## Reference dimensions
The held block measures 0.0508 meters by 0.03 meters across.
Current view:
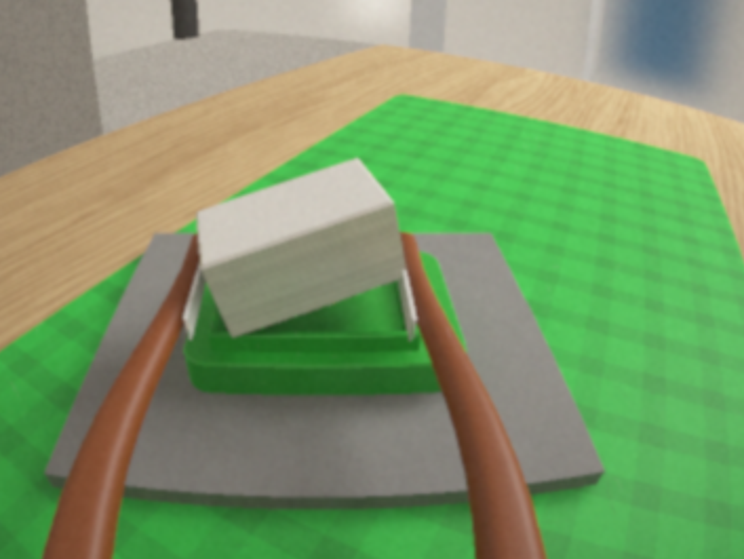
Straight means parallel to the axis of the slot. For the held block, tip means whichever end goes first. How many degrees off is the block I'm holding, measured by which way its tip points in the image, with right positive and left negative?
13°
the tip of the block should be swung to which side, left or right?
left
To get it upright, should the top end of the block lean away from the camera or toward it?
away
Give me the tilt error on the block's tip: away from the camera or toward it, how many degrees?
Away from the camera, 3°
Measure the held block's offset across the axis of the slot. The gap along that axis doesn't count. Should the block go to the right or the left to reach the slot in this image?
The right
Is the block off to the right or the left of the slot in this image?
The left
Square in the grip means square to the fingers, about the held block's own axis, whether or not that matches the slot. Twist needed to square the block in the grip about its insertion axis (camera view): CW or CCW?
CW
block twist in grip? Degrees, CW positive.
-14°
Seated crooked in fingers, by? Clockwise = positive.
-14°
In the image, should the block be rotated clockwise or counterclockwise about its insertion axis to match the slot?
clockwise
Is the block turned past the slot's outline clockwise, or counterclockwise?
counterclockwise
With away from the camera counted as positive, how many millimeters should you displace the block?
1.8 mm
